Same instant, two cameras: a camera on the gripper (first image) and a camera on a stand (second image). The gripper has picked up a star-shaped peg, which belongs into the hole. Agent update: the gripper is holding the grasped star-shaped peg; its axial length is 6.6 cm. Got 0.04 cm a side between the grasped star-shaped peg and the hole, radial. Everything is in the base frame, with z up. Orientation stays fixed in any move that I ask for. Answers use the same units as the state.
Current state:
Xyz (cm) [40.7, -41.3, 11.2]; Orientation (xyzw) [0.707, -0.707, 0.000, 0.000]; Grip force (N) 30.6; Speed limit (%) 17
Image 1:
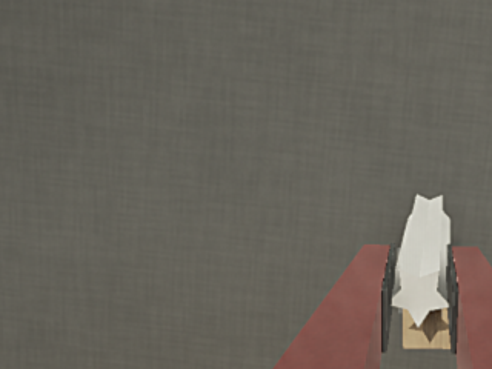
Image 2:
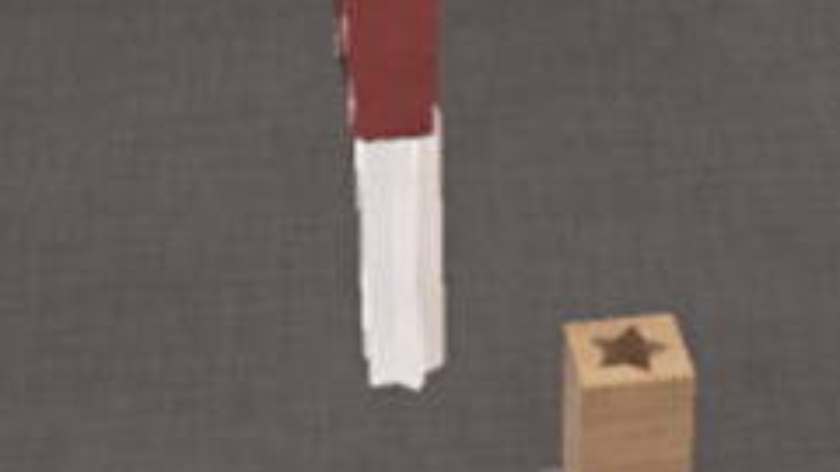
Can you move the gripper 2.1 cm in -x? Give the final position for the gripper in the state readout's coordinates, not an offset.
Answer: [38.6, -41.3, 11.2]

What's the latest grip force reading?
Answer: 30.6 N
